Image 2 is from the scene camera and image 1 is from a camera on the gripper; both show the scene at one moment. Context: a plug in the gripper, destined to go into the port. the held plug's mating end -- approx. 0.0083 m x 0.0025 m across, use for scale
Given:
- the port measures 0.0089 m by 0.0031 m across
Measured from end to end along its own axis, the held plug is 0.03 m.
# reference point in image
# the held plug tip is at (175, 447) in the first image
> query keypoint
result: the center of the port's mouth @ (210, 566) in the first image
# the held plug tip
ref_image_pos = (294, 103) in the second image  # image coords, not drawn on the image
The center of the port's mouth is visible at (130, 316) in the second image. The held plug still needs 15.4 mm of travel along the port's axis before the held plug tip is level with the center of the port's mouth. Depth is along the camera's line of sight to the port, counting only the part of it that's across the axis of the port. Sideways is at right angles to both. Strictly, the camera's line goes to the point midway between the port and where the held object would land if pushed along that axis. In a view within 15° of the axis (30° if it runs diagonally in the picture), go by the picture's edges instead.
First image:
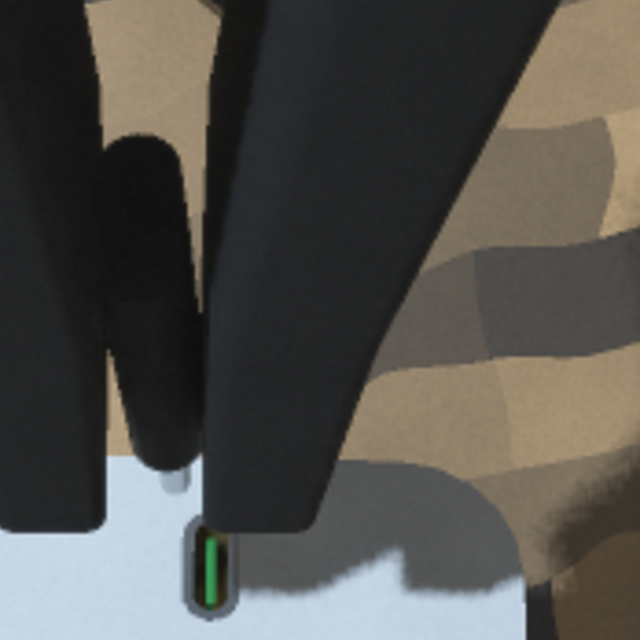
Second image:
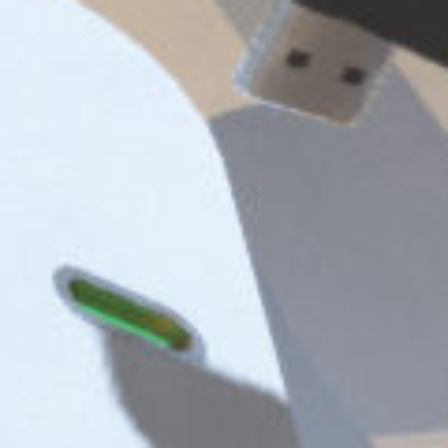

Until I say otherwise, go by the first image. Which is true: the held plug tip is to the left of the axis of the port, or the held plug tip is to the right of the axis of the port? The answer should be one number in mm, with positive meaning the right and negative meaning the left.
-3.5
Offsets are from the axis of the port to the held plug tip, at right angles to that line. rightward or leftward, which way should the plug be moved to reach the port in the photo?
rightward
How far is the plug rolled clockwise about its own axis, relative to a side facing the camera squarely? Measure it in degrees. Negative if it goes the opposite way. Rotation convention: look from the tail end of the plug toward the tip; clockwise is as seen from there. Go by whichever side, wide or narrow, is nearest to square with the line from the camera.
8
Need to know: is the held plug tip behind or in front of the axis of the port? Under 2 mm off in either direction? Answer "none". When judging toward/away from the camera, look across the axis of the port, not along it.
none
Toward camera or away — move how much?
1.5 mm toward the camera.
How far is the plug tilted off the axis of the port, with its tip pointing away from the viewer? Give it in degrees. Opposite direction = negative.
8
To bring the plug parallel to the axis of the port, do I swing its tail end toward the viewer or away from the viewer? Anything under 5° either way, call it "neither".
away
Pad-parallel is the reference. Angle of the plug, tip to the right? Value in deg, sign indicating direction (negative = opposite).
5
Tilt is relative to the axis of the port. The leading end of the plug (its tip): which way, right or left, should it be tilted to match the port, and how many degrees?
Left, 5°
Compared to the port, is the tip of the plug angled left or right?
Right.
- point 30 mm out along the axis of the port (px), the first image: (226, 343)
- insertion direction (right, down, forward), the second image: [-0.54, 0.67, 0.52]
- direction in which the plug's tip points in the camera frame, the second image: [-0.40, 0.76, 0.51]
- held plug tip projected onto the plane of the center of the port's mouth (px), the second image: (143, 288)
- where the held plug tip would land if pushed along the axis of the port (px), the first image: (173, 549)
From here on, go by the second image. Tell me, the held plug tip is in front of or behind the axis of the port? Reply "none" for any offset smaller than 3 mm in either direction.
behind
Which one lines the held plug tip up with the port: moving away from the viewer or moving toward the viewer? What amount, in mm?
3.8 mm toward
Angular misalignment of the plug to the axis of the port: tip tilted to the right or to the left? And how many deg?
10° right
